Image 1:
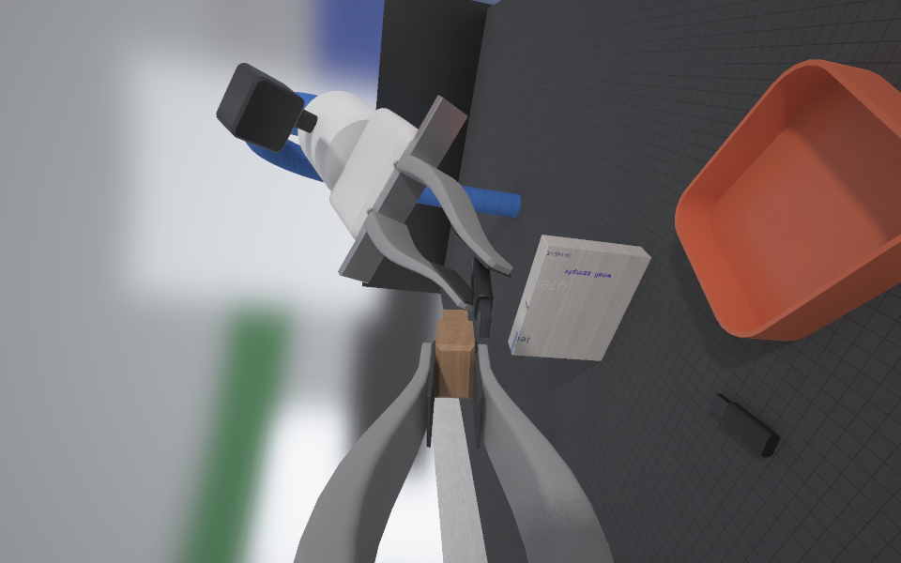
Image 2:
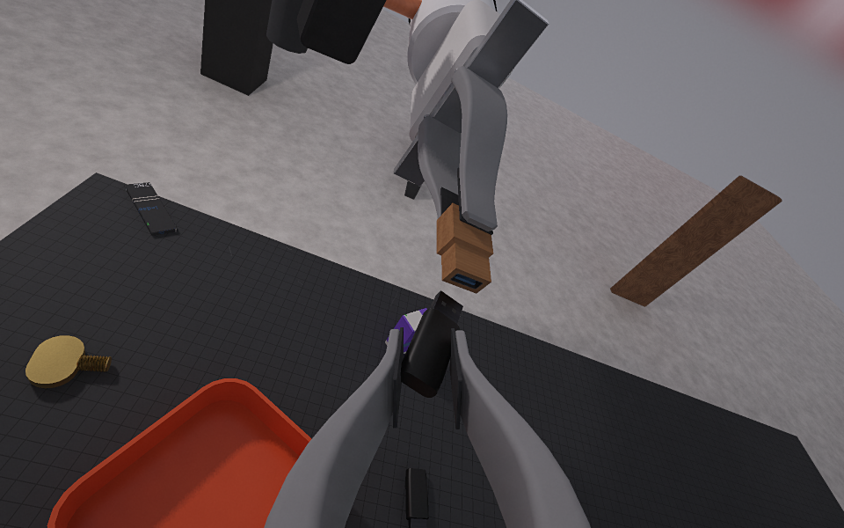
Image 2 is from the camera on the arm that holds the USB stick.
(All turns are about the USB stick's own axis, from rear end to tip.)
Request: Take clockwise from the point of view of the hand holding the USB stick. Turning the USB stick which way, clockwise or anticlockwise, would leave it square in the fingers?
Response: Anticlockwise

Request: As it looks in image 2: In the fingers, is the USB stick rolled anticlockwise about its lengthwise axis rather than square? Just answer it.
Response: No
